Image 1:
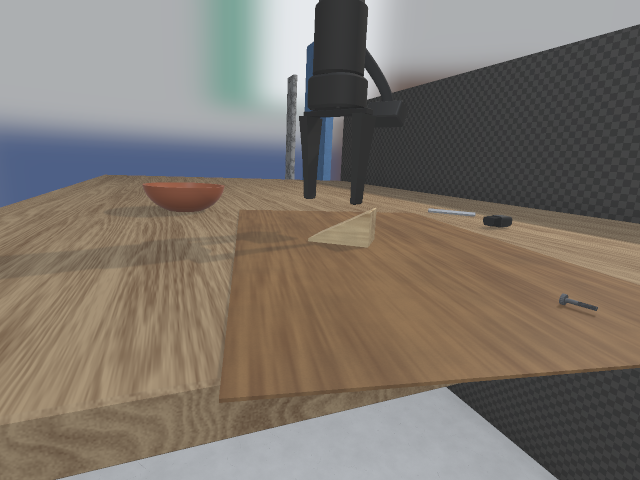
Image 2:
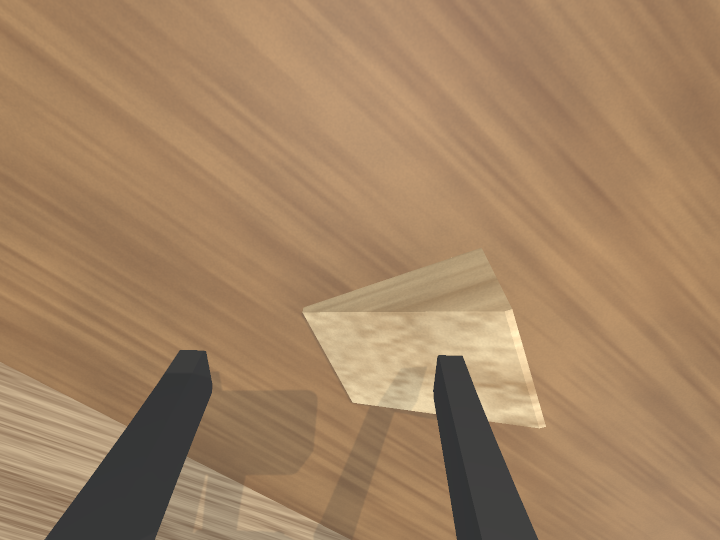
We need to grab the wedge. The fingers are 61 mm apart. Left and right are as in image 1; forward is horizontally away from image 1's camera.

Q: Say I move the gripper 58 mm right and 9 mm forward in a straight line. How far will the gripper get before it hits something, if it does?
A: All the way
